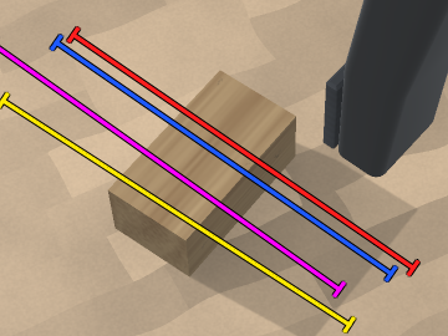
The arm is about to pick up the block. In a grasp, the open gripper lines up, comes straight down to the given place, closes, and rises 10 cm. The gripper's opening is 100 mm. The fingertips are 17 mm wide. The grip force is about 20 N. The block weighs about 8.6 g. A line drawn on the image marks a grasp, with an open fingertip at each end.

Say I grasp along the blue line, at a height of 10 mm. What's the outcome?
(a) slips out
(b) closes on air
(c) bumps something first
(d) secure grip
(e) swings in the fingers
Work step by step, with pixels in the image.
Open fingertips: [56, 42] and [391, 273]
Way in: clear.
The fingers overlap it by 7 mm from their tips.
Width at the pads: 22 mm
Once gripped, the pads press on it head-on.
Weight: about 8.6 g
Center of mass: [205, 172], 5 mm horizontally from the middle of where it's gripped
The pads can hold that.
Answer: d
